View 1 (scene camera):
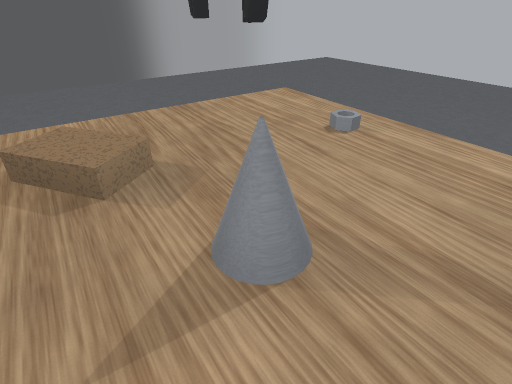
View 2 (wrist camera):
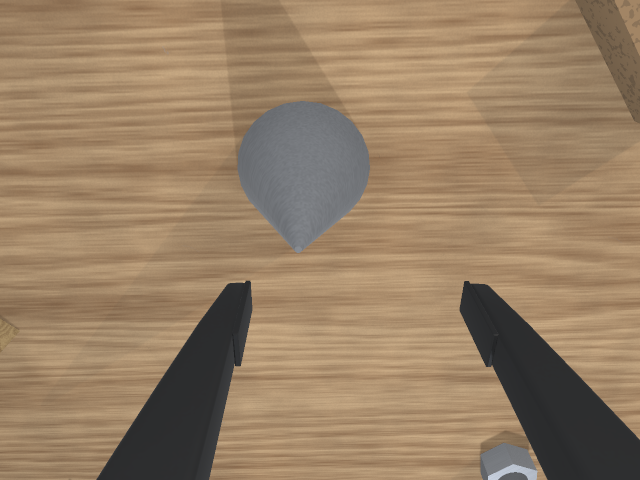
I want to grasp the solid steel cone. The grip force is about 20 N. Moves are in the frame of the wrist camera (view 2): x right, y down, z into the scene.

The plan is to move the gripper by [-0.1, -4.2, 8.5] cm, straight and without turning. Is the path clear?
No

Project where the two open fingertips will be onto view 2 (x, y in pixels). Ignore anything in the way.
[279, 169] and [398, 170]

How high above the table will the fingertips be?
3.5 cm

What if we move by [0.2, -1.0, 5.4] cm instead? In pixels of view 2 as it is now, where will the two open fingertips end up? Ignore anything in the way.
[280, 249] and [421, 250]
